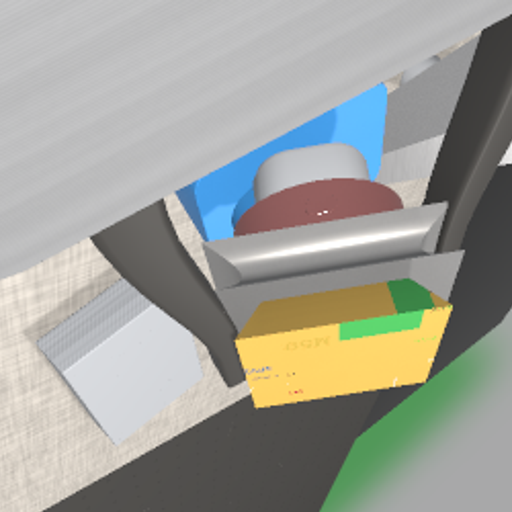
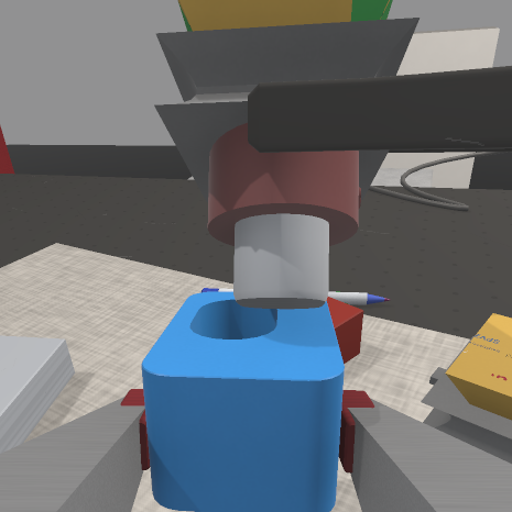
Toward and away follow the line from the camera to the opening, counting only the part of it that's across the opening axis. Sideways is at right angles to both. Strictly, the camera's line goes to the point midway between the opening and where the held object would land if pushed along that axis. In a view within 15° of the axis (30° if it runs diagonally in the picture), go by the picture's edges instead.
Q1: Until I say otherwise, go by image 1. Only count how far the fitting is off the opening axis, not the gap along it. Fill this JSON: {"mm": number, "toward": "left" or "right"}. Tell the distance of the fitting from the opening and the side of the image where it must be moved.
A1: {"mm": 10, "toward": "left"}
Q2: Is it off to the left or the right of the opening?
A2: right
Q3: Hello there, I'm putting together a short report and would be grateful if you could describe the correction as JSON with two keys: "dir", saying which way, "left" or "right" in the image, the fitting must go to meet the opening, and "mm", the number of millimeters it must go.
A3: {"dir": "left", "mm": 10}
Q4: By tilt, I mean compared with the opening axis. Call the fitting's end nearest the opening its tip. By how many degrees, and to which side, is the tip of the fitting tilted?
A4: 20° to the right
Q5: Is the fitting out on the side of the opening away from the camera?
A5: No
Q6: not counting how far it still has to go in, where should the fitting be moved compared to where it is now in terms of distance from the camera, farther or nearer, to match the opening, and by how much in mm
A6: farther, 8 mm
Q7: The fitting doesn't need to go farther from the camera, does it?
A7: Yes, it does.
